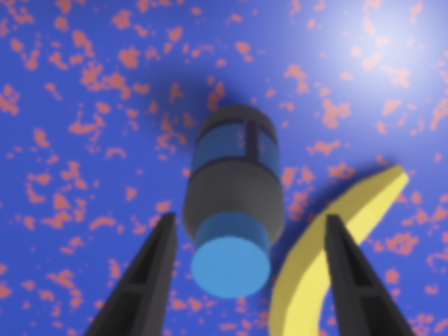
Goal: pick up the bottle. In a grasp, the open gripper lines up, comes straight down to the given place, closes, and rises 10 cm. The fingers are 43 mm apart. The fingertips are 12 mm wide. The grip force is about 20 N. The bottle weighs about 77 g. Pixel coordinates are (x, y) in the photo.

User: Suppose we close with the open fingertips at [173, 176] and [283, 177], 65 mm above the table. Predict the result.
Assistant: It slips out as the fingers close.
